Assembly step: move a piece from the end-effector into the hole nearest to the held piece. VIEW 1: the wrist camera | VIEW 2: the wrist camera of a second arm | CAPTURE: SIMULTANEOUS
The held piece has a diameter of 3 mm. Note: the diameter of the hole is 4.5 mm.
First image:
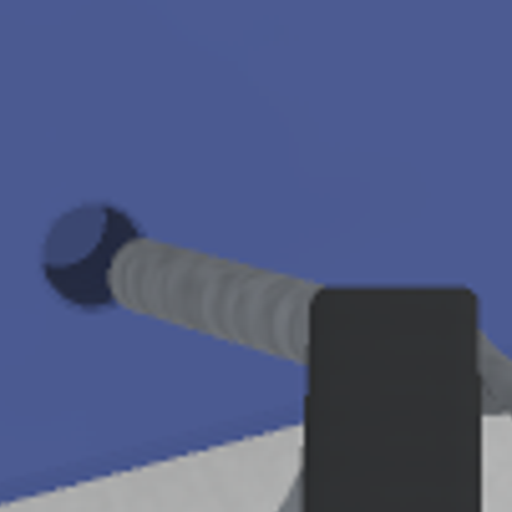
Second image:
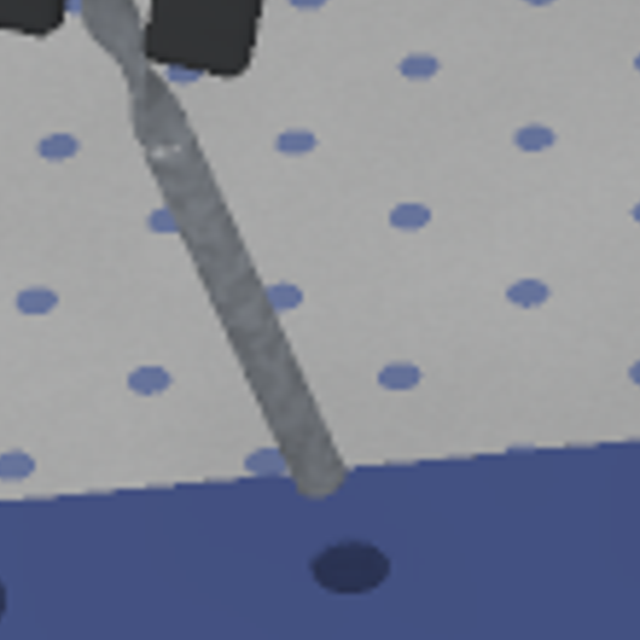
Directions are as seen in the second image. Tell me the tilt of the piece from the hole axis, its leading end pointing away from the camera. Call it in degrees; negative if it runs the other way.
-3
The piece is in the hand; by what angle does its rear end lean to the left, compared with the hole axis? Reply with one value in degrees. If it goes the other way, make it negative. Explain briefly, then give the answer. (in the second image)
Leading end at (323, 483)
30 mm back along its center line: (140, 81)
If it were straight, that would be at (285, 70)
The difference has a component of 146.2 px to the left
At about 18.49 px/mm, that's 146.2 / 18.49 = 7.9 mm
Its rear end leans asin(7.9 / 30) = 15° that way, so its leading end points to the right
Answer: 15
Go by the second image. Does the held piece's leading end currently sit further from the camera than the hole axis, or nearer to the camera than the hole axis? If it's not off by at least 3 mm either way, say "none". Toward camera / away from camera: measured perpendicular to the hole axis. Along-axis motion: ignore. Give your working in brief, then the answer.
Leading end at (323, 483), hole at (351, 564)
Gap along the axis ≈ 6.3 mm
Pushed straight in, it lands at (330, 563)
Its miss has a component of 3.1 px further from the camera
Scale that way ≈ 11.55 px/mm
Offset = 3.1 / 11.55 = 0.3 mm
Answer: none
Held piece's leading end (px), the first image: (139, 274)
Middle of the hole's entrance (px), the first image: (93, 256)
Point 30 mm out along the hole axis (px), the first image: (189, 360)
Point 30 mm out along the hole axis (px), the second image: (316, 163)
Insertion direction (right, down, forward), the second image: [0.05, 0.70, 0.71]
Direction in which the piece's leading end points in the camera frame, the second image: [0.32, 0.69, 0.65]
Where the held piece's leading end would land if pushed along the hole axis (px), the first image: (121, 255)
